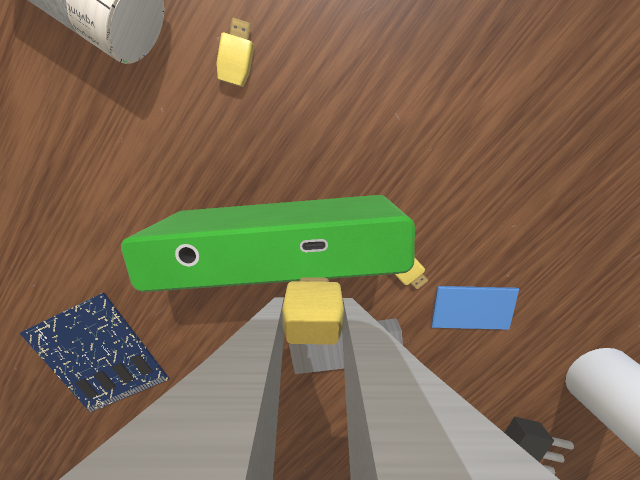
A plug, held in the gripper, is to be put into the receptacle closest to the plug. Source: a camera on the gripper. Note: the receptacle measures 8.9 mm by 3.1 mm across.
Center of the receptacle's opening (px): (313,245)
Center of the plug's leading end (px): (314,281)
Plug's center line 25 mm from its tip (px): (312,332)
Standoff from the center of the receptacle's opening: 30.1 mm
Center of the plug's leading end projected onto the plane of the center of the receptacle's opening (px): (315,246)
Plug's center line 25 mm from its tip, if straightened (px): (312,333)
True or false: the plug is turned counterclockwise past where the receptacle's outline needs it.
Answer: False
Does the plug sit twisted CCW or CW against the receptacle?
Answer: It sits twisted 5° CW.
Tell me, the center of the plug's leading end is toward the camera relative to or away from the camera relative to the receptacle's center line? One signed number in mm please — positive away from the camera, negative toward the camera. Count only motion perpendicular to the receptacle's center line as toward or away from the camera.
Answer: 0.3
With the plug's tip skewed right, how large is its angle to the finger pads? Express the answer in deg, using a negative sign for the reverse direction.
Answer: 1
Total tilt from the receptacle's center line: 0°
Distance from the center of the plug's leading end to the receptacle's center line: 0.7 mm
